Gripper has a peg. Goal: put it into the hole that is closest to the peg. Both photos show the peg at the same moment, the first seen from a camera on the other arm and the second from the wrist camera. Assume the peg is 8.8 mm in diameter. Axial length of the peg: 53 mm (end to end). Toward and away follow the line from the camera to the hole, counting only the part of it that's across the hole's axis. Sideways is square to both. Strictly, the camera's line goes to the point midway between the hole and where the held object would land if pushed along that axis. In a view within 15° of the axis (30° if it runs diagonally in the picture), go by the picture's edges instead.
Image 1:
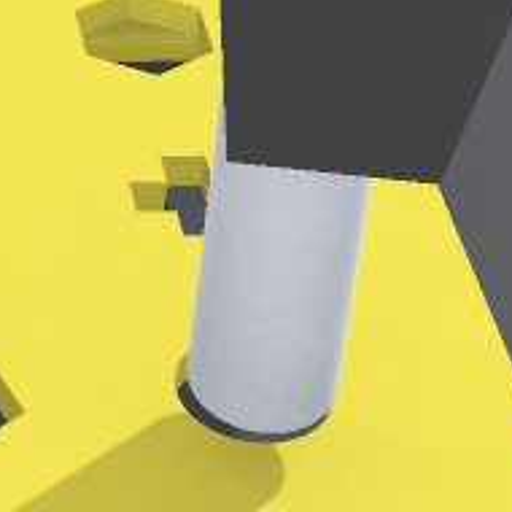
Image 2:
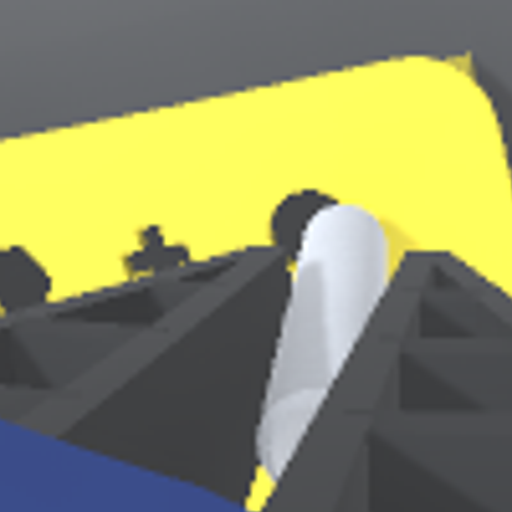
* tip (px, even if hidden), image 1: (260, 387)
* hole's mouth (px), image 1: (253, 387)
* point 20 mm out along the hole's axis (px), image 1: (290, 122)
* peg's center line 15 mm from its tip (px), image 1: (287, 199)
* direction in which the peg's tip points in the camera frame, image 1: [-0.02, 0.82, 0.57]
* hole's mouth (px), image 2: (310, 232)
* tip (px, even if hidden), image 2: (345, 241)
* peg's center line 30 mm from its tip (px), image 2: (333, 337)
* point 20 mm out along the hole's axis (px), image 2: (282, 286)
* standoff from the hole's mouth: 3.8 mm
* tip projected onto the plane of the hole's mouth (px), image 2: (348, 232)
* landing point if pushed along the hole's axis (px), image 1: (253, 435)

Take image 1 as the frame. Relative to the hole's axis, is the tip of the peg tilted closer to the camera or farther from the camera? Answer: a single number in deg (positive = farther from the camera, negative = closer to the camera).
4

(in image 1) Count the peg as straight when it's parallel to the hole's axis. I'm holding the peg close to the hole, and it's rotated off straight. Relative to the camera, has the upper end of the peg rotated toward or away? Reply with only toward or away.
toward

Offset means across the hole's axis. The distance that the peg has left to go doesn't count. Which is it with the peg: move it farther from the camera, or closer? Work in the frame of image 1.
Move it farther from the camera, 4.2 mm.

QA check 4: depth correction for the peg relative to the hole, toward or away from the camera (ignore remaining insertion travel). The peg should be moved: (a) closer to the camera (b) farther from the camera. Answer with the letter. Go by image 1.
b

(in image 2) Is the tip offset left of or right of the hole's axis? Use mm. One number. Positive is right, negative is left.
3.8

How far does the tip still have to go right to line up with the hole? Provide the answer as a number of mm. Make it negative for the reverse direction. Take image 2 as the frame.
-3.8
